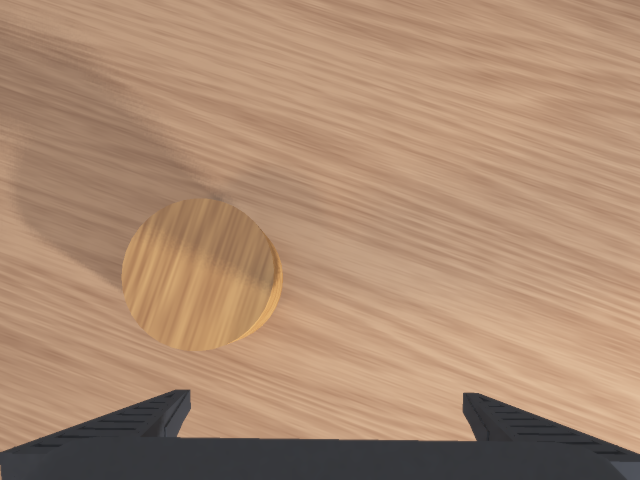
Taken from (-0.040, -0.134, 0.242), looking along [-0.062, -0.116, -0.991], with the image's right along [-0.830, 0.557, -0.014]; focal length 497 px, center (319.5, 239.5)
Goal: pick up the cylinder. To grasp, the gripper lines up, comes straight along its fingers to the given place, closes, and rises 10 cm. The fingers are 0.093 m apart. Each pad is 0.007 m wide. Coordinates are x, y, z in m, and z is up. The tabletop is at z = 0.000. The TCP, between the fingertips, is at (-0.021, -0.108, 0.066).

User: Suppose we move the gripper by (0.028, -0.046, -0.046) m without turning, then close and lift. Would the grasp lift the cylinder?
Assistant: No.
